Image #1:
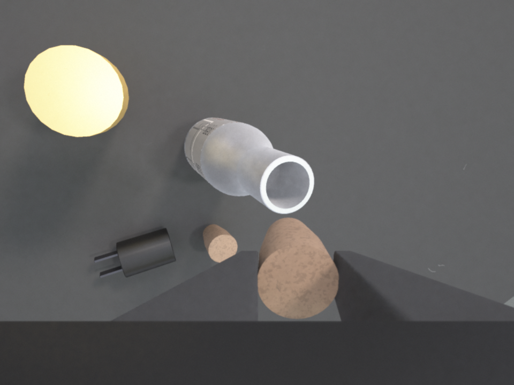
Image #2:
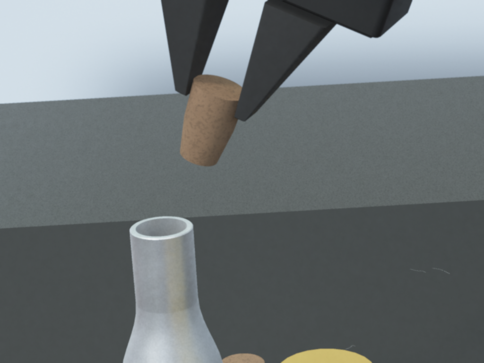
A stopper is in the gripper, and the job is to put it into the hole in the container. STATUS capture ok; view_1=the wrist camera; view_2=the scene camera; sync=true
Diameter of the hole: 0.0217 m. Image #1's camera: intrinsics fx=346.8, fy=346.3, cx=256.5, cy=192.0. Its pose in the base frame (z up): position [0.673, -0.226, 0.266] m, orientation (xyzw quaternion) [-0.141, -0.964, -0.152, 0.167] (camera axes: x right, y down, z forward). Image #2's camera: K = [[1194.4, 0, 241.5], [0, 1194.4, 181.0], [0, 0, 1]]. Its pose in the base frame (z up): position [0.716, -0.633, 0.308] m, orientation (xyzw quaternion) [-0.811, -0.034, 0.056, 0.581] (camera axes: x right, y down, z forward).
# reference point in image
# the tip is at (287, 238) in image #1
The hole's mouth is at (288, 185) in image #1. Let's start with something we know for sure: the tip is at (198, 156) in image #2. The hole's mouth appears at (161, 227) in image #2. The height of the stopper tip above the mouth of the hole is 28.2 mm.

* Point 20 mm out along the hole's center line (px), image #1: (311, 197)
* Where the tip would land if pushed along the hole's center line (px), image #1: (259, 215)
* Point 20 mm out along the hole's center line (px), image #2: (157, 182)
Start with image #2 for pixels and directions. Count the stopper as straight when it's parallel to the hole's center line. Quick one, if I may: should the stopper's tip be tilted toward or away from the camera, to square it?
Toward
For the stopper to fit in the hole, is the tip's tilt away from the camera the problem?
Yes
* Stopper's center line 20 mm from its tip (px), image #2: (211, 114)
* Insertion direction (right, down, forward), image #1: [-0.36, -0.25, 0.90]
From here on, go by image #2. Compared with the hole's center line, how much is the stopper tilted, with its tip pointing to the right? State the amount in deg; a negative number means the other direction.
-19
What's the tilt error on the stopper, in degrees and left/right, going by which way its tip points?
19° left
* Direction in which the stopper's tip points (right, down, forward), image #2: [-0.28, 0.85, 0.44]
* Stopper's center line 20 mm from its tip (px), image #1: (293, 262)
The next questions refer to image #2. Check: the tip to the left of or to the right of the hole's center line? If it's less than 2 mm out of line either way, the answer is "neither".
Right
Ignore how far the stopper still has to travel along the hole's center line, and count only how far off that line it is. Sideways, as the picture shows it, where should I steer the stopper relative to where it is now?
Further left
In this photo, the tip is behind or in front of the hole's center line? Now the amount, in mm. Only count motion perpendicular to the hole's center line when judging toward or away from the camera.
5.2 mm behind
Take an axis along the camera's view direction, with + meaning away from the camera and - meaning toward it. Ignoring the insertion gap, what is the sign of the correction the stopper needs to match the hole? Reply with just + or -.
-
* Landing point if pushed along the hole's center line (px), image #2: (202, 219)
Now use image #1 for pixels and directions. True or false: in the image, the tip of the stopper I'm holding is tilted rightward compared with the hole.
True
